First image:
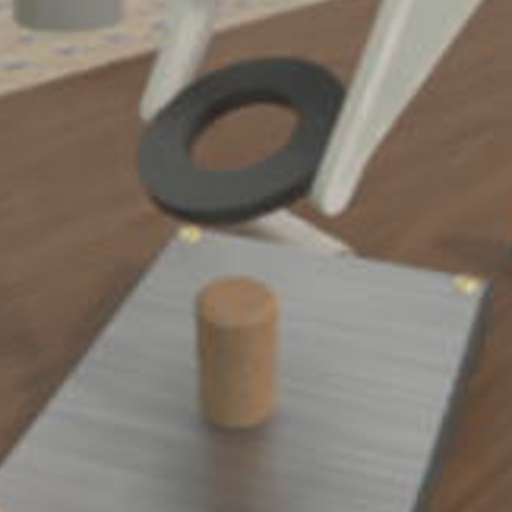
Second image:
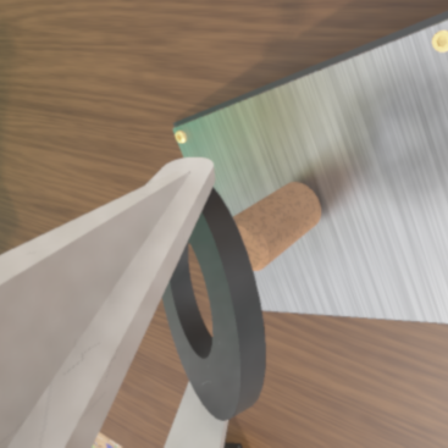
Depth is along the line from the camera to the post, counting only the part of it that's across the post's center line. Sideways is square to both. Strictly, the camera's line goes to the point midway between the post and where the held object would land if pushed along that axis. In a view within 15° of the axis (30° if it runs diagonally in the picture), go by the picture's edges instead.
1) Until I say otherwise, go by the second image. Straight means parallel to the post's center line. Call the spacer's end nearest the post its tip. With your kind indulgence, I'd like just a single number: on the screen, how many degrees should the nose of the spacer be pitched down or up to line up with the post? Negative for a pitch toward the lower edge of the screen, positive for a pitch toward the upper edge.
+18°

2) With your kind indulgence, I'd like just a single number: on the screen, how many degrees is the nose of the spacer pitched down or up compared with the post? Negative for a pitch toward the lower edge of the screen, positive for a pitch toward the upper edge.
-18°

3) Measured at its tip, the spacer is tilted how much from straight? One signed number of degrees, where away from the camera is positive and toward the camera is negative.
-12°

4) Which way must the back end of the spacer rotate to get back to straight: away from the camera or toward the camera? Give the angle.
Toward the camera, 12°

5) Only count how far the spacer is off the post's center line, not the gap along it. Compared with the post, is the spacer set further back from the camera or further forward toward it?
Further forward

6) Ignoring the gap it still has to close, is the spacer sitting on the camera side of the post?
Yes

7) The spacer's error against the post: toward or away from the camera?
Toward
